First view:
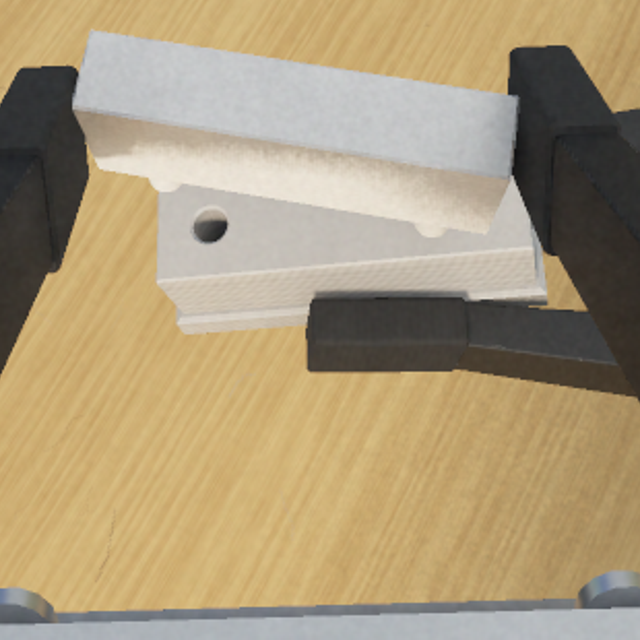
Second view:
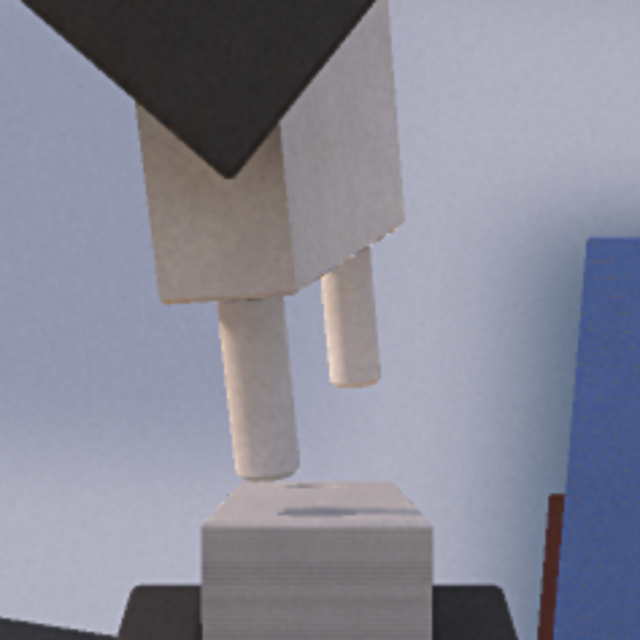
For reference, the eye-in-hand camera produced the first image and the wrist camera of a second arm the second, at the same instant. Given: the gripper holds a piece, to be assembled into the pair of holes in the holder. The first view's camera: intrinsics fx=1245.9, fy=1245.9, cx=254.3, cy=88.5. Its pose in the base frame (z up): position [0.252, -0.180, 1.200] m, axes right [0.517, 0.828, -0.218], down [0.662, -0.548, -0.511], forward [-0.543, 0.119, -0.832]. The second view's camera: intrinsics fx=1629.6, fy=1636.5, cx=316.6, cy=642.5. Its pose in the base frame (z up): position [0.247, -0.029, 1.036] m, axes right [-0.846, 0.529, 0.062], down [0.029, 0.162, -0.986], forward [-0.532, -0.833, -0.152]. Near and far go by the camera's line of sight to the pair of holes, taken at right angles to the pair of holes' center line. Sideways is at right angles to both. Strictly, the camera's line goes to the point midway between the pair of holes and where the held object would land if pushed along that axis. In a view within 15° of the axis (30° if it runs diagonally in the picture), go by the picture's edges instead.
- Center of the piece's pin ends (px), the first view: [297, 198]
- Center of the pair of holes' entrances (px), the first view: [336, 212]
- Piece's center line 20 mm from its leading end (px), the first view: [295, 154]
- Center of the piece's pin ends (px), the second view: [317, 424]
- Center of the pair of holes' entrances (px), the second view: [317, 497]
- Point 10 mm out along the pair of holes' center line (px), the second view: [317, 388]
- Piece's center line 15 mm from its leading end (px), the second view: [302, 263]
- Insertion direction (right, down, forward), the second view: [0.00, 0.99, 0.15]
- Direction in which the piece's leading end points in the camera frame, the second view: [0.10, 0.94, 0.32]
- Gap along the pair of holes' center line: 6.6 mm
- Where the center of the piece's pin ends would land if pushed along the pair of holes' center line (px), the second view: [317, 494]
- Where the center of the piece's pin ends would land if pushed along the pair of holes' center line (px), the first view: [305, 214]
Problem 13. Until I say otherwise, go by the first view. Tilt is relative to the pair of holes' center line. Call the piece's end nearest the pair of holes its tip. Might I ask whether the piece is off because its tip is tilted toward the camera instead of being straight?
No
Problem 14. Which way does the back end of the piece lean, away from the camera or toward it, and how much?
Toward the camera, 9 degrees.
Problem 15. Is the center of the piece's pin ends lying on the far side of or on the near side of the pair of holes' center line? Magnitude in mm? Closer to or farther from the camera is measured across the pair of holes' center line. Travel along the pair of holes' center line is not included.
1.8 mm to the far side
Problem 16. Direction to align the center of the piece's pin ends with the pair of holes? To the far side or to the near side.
Near side
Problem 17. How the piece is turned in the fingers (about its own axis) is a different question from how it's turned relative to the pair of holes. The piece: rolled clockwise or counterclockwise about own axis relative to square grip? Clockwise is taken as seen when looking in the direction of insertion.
Clockwise
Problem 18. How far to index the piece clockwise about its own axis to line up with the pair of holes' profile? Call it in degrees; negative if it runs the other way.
-12
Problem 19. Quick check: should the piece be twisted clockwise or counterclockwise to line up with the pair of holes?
counterclockwise
